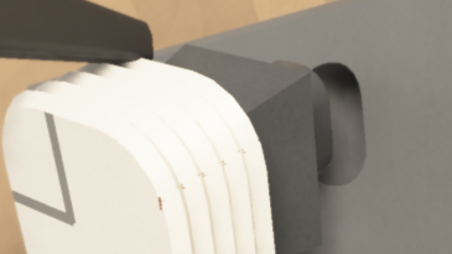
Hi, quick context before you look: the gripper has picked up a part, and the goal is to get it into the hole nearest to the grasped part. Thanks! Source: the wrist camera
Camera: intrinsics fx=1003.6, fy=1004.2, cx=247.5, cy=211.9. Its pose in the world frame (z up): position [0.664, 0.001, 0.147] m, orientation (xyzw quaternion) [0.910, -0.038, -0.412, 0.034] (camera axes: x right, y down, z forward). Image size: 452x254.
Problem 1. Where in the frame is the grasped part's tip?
(299, 117)
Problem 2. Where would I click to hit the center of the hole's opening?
(332, 124)
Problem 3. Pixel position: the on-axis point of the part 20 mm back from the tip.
(214, 166)
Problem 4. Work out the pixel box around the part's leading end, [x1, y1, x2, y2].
[266, 61, 332, 172]
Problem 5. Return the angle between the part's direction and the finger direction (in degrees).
22.1 degrees
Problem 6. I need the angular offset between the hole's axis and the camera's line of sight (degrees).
43.6 degrees
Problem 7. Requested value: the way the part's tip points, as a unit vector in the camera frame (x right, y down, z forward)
[0.66, -0.42, 0.62]
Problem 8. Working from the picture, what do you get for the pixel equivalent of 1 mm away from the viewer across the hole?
4.4
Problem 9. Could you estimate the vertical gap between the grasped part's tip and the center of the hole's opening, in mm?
7.0 mm
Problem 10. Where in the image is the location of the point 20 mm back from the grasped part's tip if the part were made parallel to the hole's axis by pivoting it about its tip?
(203, 122)
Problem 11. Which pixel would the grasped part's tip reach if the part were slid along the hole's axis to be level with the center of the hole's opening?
(328, 116)
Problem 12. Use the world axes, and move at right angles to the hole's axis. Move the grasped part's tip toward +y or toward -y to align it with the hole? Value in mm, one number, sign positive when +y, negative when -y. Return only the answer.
-1.4
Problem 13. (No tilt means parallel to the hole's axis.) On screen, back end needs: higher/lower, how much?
Higher, 19.7°
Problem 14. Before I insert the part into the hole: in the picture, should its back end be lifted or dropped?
Lifted
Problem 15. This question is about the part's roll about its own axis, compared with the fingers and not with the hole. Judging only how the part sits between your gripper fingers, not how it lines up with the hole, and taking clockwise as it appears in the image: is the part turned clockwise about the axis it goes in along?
Yes
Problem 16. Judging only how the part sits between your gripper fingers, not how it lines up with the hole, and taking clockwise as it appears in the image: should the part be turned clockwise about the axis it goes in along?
No
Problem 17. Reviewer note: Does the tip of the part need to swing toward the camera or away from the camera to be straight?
The tip needs to swing 2.1° toward the camera.
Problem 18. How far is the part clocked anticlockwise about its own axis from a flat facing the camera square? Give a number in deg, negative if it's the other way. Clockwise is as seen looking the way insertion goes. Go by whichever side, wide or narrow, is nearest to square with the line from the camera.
-34.4
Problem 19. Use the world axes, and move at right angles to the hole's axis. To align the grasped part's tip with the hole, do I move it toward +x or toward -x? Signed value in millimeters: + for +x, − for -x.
0.5
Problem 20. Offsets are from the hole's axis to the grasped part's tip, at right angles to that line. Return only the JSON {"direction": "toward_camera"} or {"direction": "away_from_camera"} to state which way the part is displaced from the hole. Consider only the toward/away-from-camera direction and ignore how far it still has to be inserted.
{"direction": "away_from_camera"}
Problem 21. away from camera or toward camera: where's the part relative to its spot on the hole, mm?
away from camera, 0.6 mm
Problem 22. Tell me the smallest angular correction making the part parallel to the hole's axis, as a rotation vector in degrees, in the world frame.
[-20, -1, 0]
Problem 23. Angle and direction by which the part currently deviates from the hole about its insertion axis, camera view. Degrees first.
19.7° clockwise
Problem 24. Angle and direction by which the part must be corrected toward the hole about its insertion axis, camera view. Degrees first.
19.7° counterclockwise
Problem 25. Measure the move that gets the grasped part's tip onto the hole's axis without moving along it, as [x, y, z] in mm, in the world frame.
[0.5, -1.4, 0.0]
